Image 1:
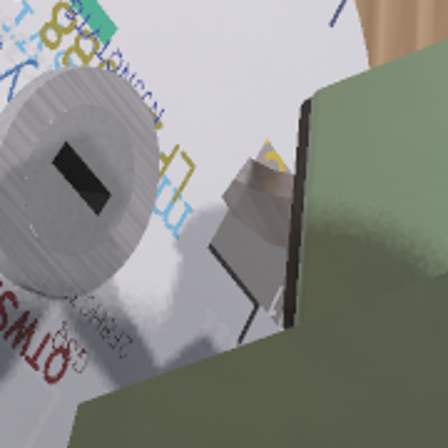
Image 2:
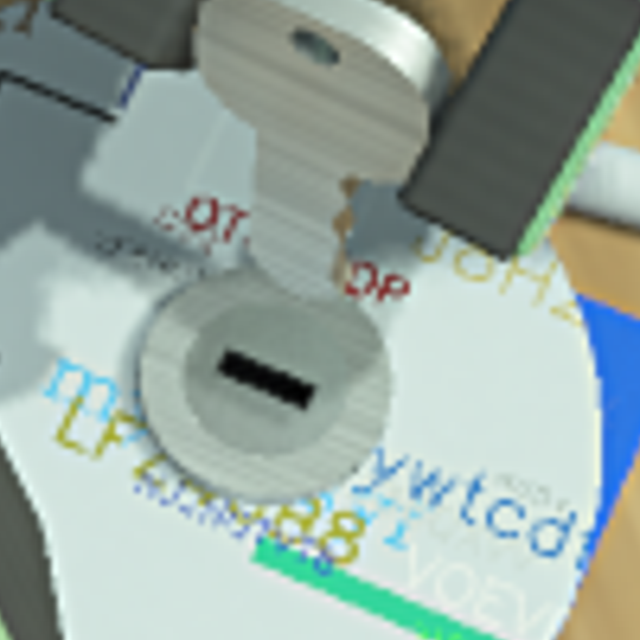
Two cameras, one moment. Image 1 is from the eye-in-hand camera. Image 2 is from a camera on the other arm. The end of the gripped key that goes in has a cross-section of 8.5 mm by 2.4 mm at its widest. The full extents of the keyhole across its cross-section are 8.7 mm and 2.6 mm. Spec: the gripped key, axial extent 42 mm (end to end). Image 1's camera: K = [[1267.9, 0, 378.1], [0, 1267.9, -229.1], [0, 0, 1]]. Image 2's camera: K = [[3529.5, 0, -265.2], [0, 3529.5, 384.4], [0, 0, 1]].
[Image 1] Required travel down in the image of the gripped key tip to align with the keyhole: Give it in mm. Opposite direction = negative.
-0.1

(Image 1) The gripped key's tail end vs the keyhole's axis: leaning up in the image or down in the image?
Down

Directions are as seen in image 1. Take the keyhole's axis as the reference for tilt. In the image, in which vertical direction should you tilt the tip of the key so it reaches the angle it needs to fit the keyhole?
Down

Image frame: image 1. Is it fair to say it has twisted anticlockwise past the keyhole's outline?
No

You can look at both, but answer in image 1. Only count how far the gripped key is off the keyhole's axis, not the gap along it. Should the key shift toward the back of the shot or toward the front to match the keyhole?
Toward the back
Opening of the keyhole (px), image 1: (81, 178)
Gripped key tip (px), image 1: (234, 195)
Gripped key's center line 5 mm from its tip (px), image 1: (277, 205)
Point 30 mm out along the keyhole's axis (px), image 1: (319, 202)
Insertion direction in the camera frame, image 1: [-0.82, 0.11, 0.56]
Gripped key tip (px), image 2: (299, 279)
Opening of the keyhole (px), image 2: (265, 379)
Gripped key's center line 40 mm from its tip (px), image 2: (327, 16)
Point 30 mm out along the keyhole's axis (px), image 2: (294, 239)
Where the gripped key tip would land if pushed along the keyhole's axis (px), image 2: (279, 376)
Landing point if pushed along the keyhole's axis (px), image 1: (72, 179)

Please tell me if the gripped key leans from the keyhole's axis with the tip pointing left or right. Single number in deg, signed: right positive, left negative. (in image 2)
+3

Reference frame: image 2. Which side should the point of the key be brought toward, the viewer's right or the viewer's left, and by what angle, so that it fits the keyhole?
The viewer's left, 3°
